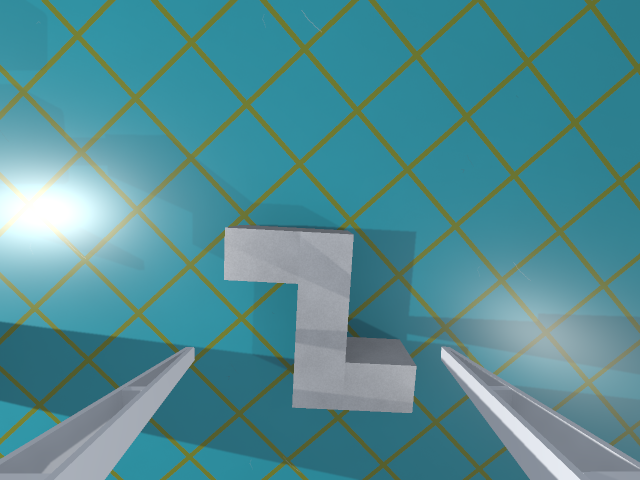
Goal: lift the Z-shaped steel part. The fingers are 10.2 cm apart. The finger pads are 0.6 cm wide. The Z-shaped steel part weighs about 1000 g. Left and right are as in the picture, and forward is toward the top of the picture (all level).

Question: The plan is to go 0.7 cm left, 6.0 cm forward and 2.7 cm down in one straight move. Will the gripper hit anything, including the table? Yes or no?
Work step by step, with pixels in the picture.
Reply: Path of the gripper's tip: (318, 353) to (303, 208)
Height above the table: 5.5 cm to 2.8 cm
Nothing is in the way.
Answer: No
